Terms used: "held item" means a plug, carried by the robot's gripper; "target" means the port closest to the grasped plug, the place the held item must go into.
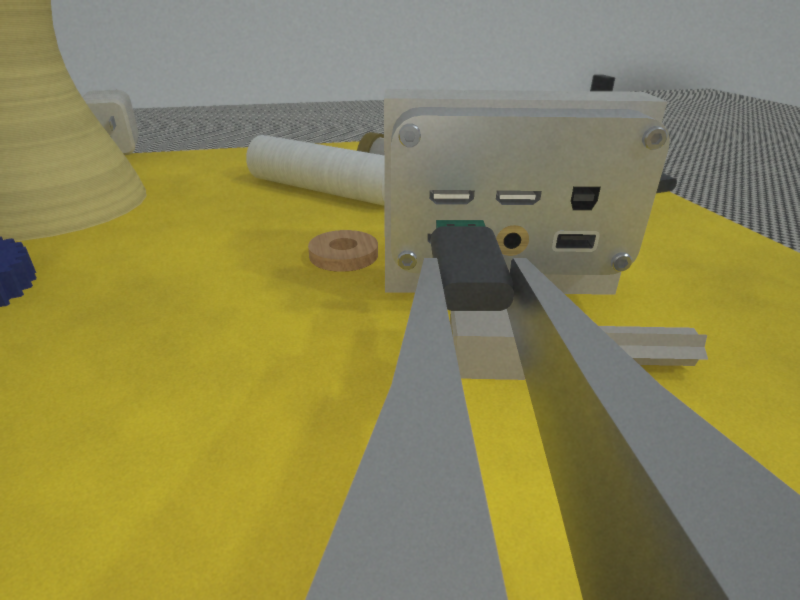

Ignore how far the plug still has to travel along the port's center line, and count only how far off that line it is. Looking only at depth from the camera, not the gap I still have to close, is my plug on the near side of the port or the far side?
It's on the far side.
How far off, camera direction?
5.0 mm too far from the camera.
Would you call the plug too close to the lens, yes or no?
No
